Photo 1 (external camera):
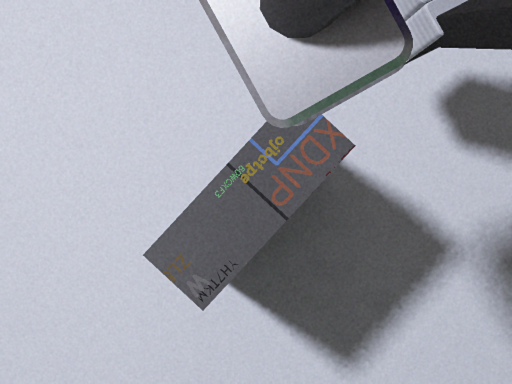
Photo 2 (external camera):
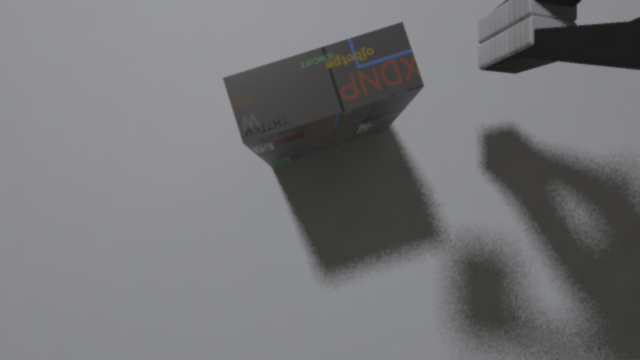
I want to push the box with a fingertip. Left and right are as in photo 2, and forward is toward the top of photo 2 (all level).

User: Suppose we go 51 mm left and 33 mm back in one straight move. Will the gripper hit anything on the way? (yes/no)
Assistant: yes
